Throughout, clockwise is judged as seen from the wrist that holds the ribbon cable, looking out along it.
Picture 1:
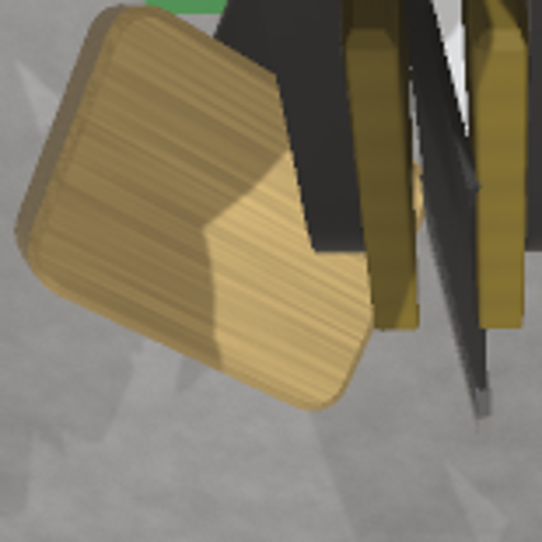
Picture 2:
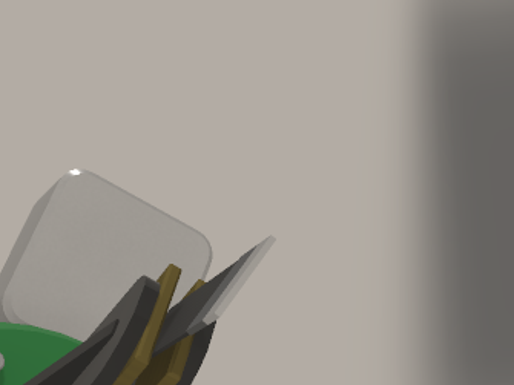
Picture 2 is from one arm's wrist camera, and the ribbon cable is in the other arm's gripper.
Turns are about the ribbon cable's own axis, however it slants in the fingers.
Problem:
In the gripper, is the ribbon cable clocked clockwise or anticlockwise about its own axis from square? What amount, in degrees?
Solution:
12 degrees anticlockwise
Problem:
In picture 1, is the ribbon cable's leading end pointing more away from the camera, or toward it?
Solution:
Away
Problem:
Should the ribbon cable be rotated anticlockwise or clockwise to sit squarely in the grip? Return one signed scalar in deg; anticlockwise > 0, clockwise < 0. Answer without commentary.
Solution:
-12
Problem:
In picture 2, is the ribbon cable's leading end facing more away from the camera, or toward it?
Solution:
Toward
